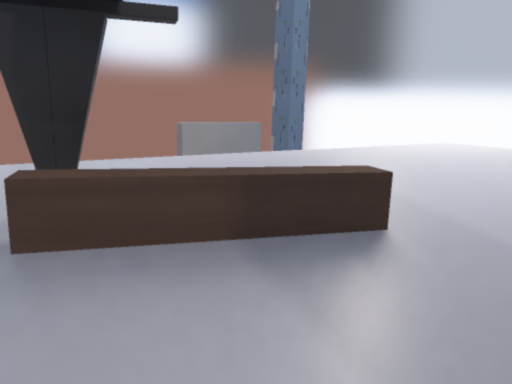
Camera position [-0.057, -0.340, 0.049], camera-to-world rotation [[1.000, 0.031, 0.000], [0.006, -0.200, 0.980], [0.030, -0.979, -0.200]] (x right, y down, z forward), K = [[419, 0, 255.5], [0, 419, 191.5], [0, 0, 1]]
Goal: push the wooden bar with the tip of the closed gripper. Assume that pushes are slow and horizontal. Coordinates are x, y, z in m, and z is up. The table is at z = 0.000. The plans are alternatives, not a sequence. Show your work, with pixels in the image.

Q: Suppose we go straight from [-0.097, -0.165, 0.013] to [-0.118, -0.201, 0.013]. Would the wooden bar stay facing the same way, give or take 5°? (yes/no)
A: Center of mass: [219, 202]
Path: [161, 190] to [75, 209]
Looking along the push, its line passes 0.031 m right of the center of mass.
Pushing on the right turns it counterclockwise.
Answer: no

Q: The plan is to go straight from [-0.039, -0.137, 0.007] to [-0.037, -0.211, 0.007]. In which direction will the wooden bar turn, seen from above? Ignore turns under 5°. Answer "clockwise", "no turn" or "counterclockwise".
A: Center of mass: [219, 202]
Path: [292, 195] to [317, 243]
Looking along the push, its line passes 0.033 m left of the center of mass.
Pushing on the left turns it clockwise.
Answer: clockwise

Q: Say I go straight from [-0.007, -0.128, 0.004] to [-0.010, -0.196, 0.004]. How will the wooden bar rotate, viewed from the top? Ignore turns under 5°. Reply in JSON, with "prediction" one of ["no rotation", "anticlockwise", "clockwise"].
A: Center of mass: [219, 202]
Path: [352, 198] to [383, 238]
Looking along the push, its line passes 0.061 m left of the center of mass.
Pushing on the left turns it clockwise.
Answer: {"prediction": "clockwise"}
